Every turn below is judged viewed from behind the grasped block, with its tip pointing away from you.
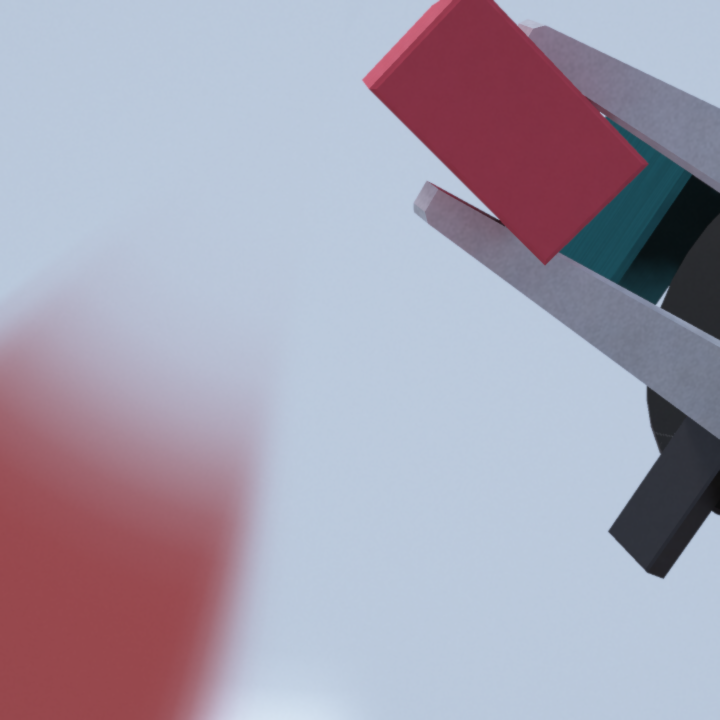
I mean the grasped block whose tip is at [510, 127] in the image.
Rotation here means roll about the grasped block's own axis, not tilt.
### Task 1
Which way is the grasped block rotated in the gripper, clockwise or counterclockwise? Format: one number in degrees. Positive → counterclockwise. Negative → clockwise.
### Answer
14
